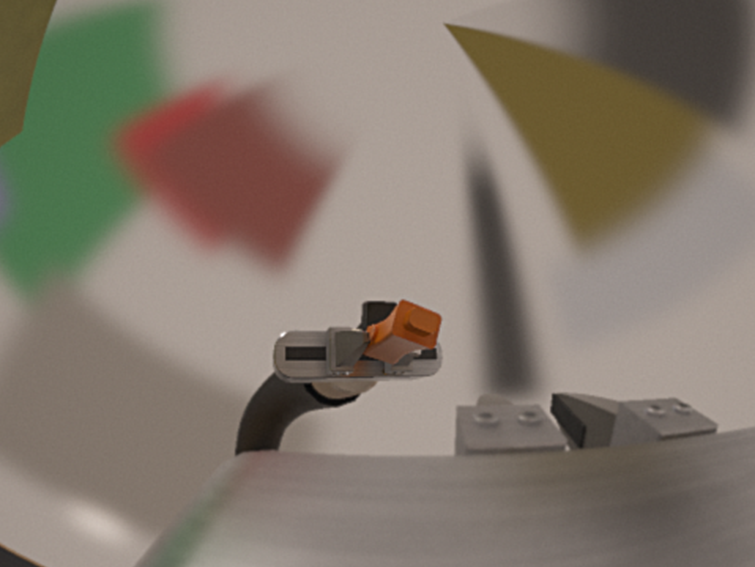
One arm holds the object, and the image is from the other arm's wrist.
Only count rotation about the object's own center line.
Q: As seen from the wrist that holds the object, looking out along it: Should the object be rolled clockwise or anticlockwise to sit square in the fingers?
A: clockwise
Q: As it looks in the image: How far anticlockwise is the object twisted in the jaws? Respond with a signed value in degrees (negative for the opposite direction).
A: -19
